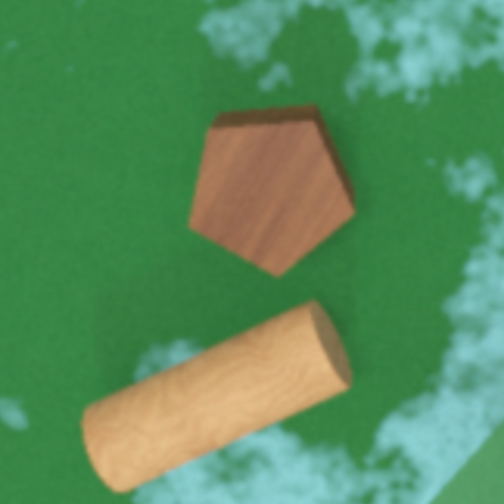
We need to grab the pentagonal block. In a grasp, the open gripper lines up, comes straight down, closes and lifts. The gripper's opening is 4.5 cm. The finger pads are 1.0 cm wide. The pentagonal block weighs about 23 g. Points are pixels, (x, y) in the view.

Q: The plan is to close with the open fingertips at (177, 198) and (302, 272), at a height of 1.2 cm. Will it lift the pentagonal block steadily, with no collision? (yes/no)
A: yes
